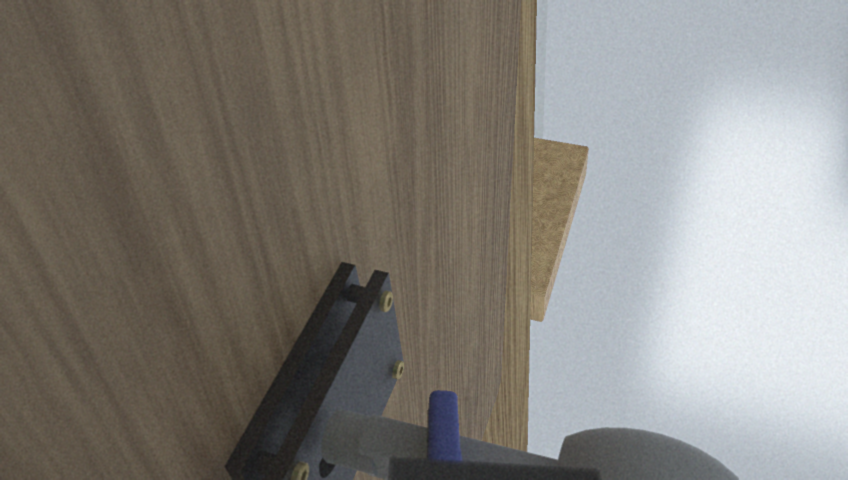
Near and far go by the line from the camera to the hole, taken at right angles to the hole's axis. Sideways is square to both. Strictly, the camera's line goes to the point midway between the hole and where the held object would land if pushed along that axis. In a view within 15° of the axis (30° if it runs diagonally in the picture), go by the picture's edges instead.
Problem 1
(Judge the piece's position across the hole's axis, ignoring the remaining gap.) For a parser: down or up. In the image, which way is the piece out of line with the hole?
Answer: up

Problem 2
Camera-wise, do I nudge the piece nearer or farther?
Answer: farther

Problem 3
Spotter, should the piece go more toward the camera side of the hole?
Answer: No

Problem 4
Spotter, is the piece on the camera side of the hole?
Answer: Yes

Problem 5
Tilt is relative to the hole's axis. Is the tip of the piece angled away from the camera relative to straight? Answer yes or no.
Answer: yes

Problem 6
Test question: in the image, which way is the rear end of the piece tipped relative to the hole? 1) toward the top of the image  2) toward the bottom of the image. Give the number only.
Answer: 1

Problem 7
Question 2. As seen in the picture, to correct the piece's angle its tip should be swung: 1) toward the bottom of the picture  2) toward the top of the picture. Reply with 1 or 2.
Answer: 2

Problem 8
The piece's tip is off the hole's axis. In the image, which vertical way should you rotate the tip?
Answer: Up
